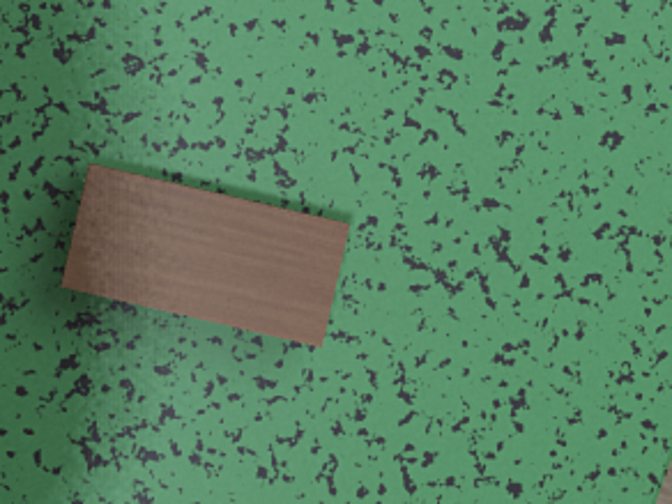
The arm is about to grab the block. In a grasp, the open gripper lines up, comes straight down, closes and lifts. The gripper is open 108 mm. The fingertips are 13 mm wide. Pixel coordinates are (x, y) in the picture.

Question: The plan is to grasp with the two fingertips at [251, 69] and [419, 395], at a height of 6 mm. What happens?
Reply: It slips out as the fingers close.
